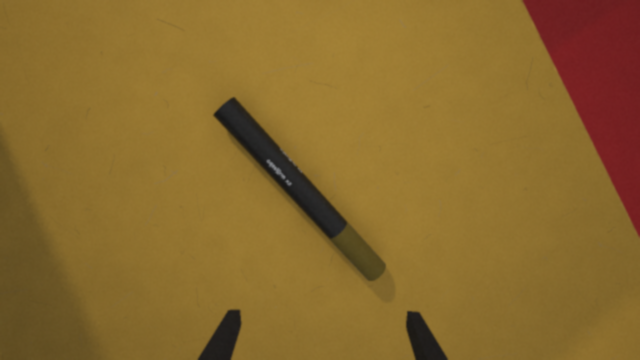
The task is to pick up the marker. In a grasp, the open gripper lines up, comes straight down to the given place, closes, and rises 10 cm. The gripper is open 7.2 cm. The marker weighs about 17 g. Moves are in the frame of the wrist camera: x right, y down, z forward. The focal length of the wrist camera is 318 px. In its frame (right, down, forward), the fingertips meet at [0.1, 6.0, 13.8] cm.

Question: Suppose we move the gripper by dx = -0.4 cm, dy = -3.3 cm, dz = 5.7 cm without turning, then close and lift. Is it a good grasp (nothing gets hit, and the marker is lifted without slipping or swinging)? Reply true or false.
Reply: false

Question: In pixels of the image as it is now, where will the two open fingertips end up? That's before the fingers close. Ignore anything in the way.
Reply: [257, 222] and [375, 223]

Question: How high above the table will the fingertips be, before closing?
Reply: 1.3 cm

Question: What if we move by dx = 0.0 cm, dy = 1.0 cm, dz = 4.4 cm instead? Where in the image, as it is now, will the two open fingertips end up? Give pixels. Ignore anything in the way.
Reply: [259, 301] and [385, 302]

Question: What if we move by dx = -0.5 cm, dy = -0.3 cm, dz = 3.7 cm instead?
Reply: [248, 281] and [378, 282]
